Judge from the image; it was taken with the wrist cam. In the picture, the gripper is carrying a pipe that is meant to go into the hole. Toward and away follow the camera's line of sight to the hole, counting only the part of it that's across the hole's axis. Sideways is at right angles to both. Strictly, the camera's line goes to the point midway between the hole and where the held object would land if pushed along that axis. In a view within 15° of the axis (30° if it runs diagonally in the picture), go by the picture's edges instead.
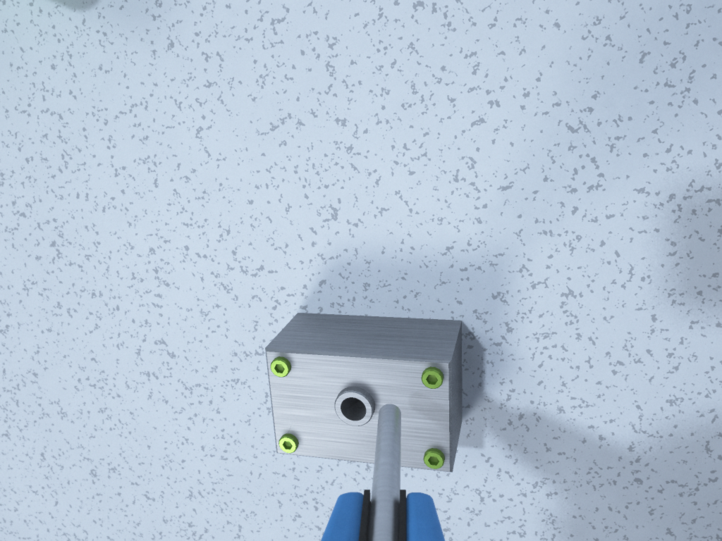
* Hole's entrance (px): (353, 409)
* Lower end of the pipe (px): (389, 414)
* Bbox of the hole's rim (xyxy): [340, 397, 366, 420]
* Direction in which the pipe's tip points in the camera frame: [0.07, -0.23, 0.97]
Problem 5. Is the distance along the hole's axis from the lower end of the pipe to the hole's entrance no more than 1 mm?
No
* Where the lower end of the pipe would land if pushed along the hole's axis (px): (400, 387)
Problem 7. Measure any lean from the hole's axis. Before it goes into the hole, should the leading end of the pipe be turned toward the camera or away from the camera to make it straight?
toward
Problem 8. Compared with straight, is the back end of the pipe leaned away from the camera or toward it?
Toward the camera
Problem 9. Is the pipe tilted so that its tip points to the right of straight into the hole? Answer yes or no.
no
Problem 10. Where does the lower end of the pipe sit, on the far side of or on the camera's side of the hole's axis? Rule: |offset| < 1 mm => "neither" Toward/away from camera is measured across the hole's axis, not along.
Camera's side
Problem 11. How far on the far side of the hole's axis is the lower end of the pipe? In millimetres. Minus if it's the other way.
-14.4
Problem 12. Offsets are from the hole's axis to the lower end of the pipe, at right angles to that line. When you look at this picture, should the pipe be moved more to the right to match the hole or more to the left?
left
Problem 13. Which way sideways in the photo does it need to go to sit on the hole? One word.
left
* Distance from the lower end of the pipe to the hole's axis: 17.7 mm
